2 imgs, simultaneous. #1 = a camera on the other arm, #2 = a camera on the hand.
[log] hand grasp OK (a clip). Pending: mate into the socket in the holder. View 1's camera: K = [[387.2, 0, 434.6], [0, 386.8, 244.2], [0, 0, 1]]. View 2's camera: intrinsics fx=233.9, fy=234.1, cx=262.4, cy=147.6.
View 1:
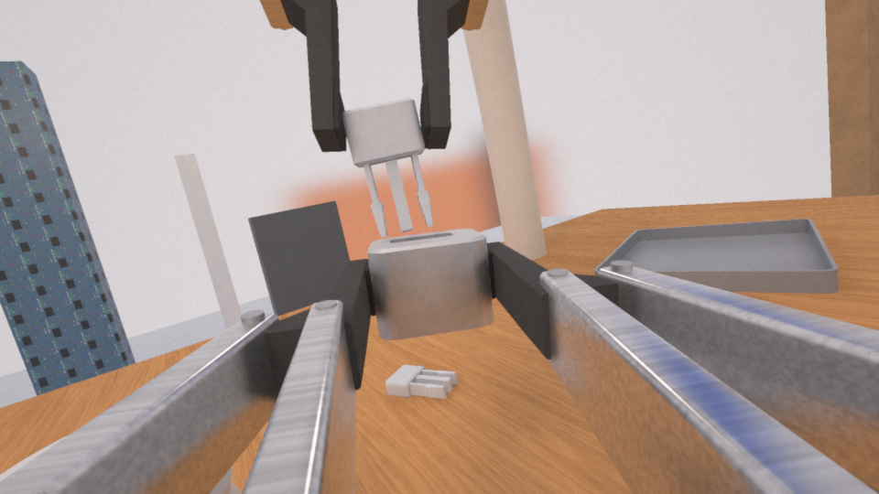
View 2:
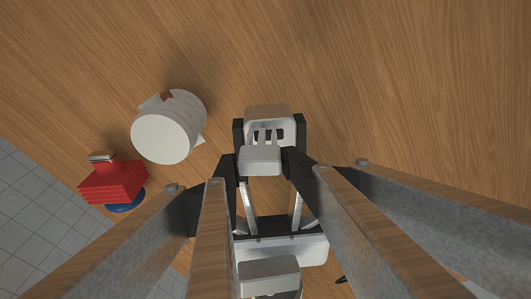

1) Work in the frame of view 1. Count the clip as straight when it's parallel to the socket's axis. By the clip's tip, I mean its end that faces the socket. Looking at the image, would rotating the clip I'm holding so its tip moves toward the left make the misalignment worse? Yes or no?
No
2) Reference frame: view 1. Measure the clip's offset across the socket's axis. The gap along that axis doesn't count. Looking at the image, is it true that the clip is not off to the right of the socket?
Yes
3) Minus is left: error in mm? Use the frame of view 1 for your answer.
-4 mm
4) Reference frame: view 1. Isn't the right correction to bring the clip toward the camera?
Yes
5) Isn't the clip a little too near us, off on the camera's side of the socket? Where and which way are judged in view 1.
No
